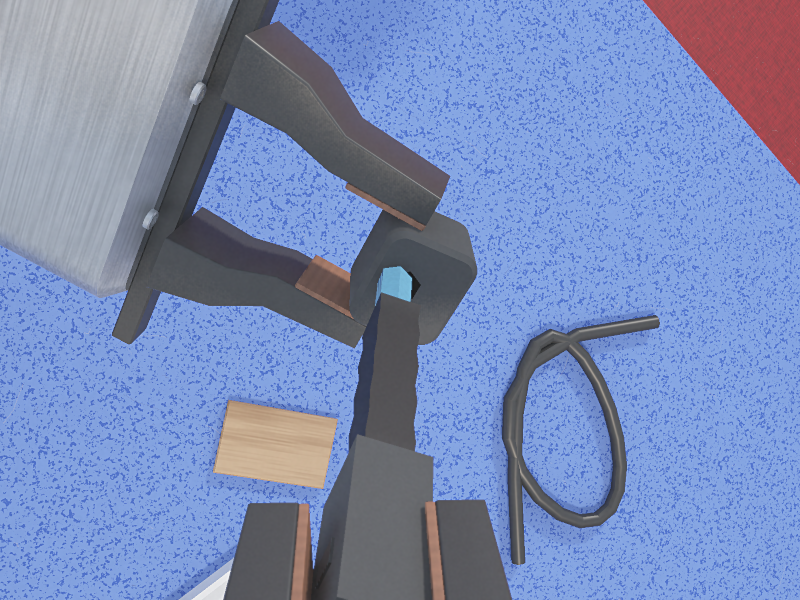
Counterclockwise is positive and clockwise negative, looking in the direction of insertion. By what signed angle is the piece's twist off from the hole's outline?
+7°
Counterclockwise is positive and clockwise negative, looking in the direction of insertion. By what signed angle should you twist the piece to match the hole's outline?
-7°
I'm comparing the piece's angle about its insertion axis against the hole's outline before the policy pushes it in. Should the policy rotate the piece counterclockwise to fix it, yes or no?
No.
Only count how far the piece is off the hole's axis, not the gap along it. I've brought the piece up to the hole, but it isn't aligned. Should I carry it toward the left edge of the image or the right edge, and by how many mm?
The right edge, 1.6 mm
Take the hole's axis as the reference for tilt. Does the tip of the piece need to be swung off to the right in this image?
No.
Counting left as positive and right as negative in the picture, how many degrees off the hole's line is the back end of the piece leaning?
5°
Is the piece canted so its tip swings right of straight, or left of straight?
Right
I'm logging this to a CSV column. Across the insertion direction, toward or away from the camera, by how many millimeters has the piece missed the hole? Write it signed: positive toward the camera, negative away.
2.7
